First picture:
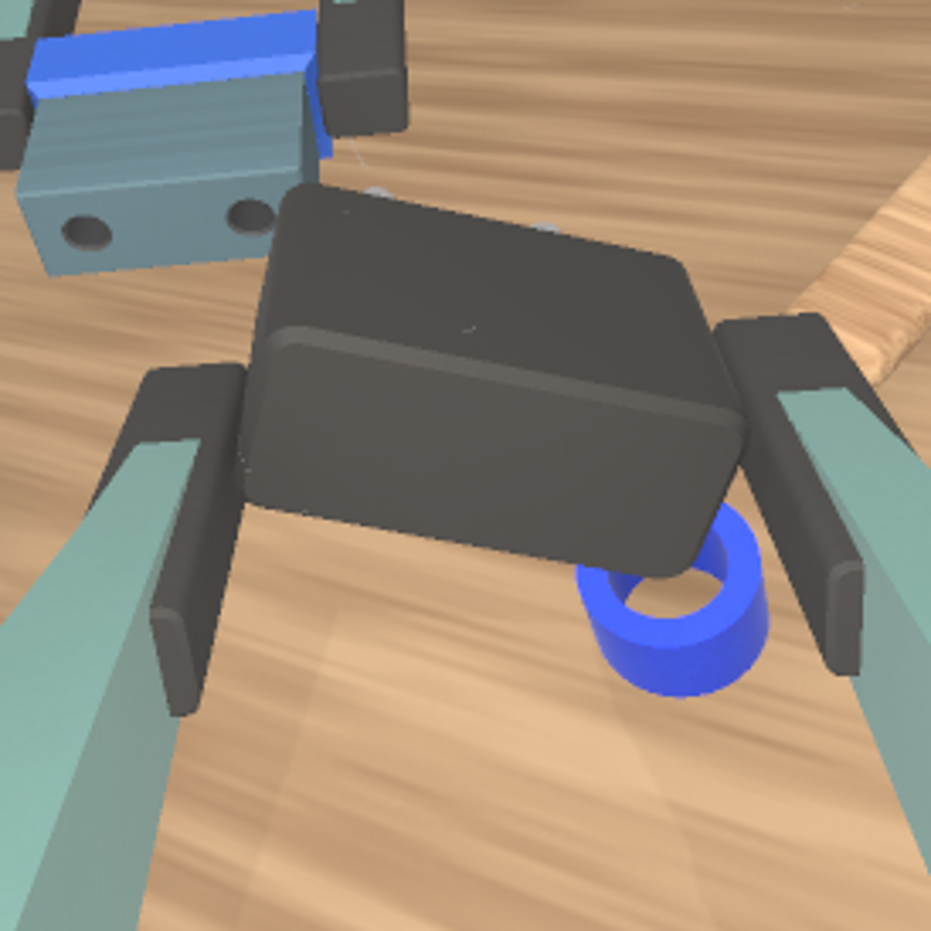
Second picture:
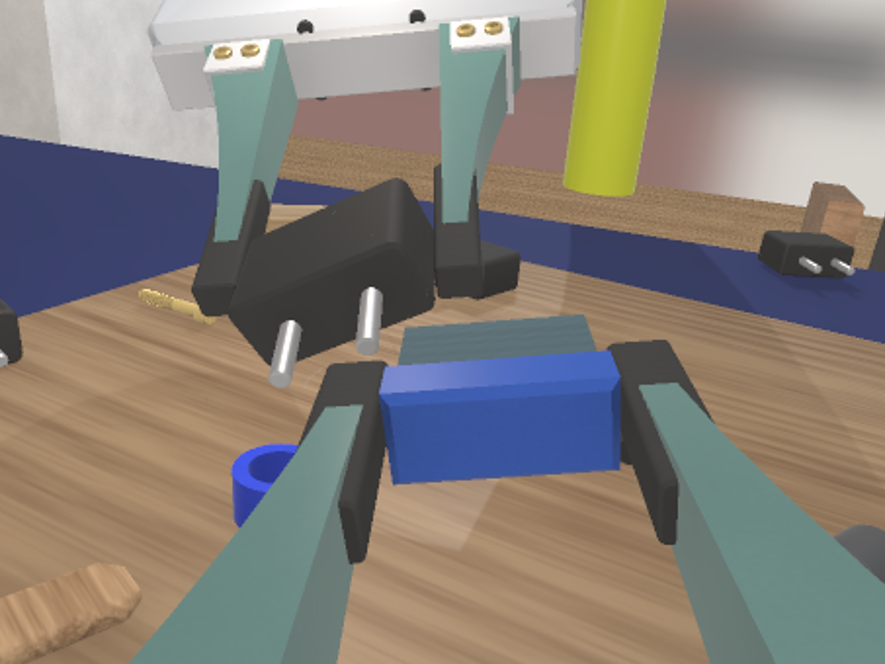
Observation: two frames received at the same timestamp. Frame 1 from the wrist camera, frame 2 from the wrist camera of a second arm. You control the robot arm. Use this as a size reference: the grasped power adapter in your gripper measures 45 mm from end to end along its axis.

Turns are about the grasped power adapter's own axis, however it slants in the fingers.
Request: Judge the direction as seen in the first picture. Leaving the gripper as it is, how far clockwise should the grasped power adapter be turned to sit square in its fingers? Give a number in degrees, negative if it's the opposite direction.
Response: -19
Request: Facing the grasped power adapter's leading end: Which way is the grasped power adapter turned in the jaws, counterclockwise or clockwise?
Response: Counterclockwise
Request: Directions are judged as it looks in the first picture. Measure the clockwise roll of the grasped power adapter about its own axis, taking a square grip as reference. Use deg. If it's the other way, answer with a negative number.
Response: 19
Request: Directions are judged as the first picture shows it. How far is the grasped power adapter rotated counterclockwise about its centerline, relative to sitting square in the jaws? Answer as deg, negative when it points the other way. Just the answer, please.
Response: -19
